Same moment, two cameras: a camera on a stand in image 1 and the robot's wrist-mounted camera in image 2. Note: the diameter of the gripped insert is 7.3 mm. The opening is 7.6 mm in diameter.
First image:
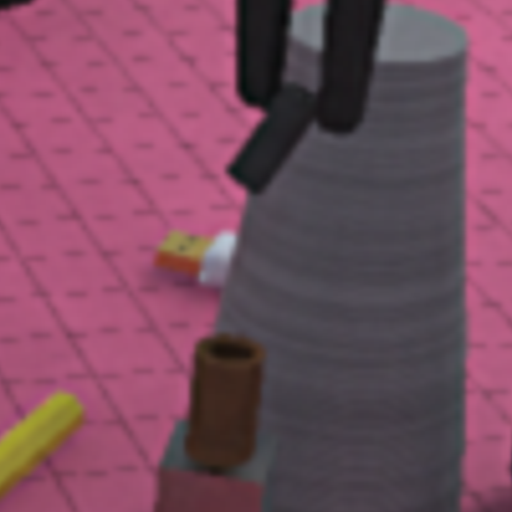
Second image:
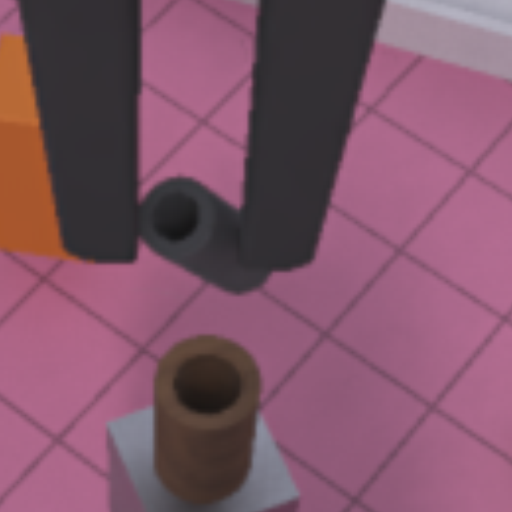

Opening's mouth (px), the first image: (229, 349)
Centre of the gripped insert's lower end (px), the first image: (243, 182)
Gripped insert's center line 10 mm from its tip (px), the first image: (278, 132)
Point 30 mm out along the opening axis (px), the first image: (246, 184)
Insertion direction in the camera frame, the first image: [-0.02, 0.89, 0.46]
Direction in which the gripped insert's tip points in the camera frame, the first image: [-0.51, 0.78, 0.37]
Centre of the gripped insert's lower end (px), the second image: (240, 257)
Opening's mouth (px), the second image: (208, 381)
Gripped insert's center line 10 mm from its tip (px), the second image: (205, 235)
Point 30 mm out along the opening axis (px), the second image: (218, 229)
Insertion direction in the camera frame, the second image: [-0.03, 0.51, 0.86]
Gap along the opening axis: 29.1 mm
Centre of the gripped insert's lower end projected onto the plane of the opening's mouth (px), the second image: (226, 401)
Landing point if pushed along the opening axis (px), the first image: (227, 341)
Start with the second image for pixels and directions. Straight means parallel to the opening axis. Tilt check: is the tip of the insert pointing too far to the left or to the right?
right
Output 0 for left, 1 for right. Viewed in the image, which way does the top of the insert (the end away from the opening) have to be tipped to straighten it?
1
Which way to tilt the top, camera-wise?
Away from the camera.
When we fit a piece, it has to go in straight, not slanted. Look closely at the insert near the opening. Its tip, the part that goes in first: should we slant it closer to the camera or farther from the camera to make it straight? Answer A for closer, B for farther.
A
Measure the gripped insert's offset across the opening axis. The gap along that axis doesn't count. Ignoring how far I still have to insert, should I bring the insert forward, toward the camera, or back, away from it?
I should bring it back.
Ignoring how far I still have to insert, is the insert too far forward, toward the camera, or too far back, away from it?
It's too far forward.
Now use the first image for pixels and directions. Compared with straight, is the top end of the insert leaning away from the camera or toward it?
Away
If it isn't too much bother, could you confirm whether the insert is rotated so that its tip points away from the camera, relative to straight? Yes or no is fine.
No
